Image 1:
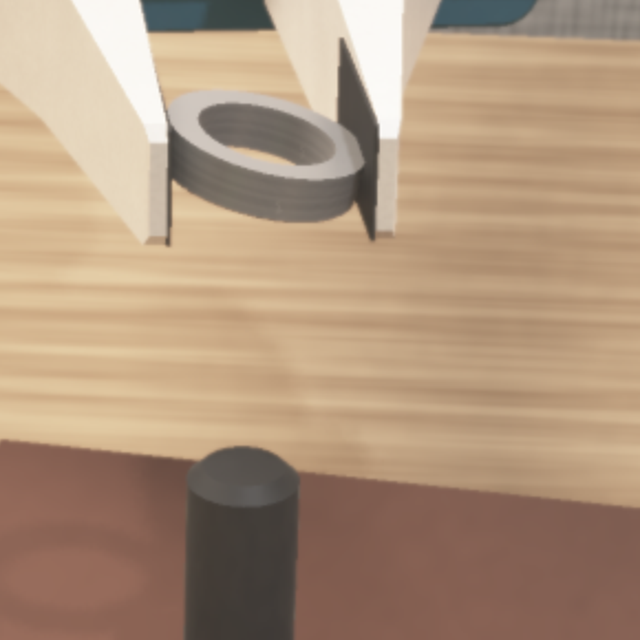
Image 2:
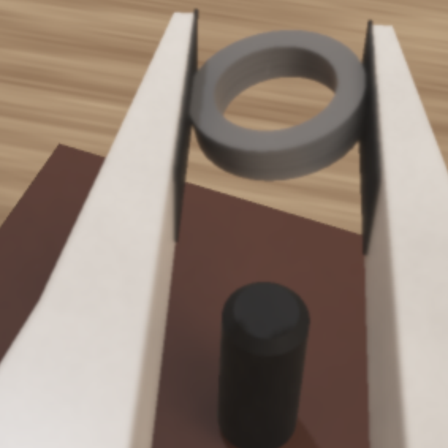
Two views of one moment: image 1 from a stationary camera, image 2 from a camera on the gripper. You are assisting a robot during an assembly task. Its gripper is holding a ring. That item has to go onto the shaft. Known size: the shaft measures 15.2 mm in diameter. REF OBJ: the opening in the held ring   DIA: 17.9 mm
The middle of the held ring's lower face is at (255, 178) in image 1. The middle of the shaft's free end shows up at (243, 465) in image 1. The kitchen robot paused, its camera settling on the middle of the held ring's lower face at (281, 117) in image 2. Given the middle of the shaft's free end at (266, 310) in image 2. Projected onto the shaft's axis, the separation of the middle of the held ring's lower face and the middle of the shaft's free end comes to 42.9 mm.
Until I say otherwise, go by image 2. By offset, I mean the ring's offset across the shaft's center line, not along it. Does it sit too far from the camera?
Yes.
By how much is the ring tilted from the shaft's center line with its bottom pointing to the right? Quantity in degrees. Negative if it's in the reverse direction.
12
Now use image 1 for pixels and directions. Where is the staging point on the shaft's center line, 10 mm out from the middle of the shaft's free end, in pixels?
(245, 399)
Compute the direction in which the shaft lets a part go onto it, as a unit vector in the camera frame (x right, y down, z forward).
[-0.04, 0.85, 0.52]
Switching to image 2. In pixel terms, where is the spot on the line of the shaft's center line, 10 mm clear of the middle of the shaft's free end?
(269, 273)
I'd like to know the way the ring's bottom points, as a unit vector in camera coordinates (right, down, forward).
[0.18, 0.77, 0.62]
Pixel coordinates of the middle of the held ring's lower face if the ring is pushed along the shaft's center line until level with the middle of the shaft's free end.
(265, 297)
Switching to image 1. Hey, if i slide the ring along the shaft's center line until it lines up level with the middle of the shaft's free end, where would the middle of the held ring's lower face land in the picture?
(247, 475)
